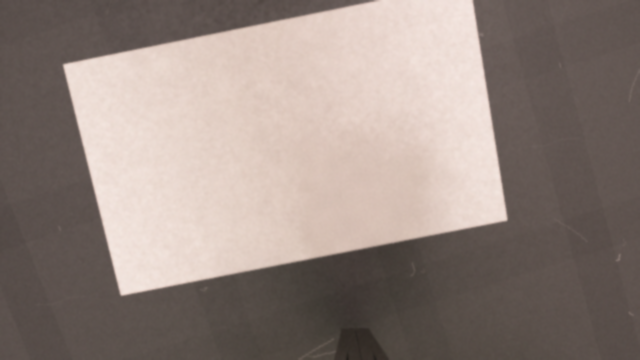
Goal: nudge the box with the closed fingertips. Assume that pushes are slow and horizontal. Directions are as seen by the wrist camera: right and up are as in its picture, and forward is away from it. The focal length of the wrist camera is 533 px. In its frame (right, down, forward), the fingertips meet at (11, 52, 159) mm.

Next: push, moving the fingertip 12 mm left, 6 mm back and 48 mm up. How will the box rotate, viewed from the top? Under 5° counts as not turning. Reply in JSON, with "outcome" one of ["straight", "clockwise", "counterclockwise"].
{"outcome": "straight"}
